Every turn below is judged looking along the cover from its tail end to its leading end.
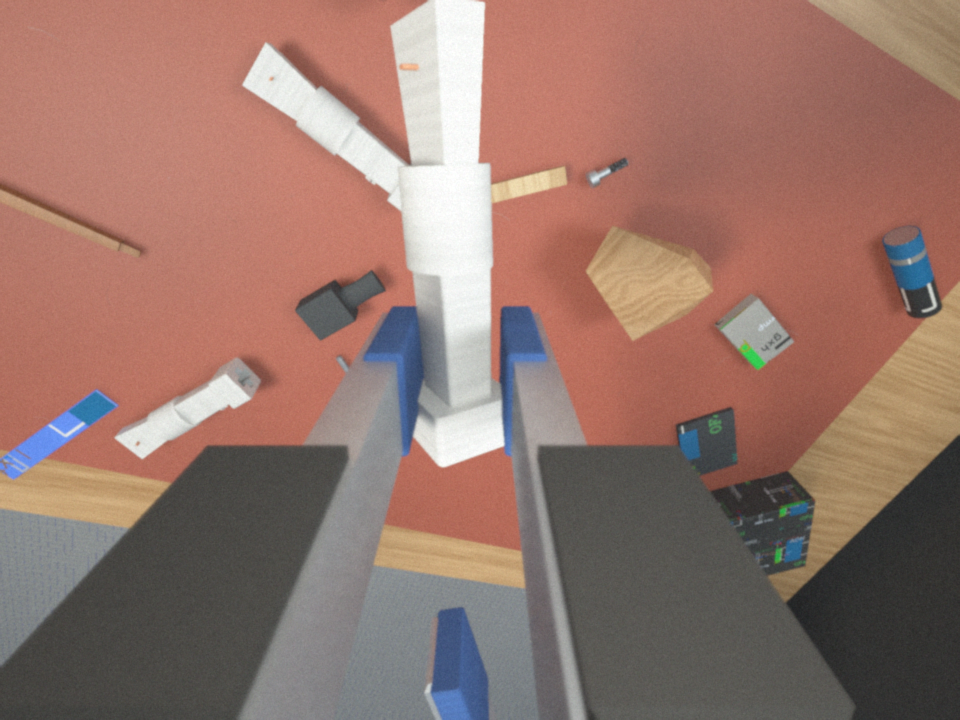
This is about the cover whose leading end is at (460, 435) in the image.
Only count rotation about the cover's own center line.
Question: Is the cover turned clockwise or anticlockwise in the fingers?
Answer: anticlockwise
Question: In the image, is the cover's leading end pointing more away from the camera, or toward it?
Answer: away
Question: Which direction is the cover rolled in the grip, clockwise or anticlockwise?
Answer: anticlockwise
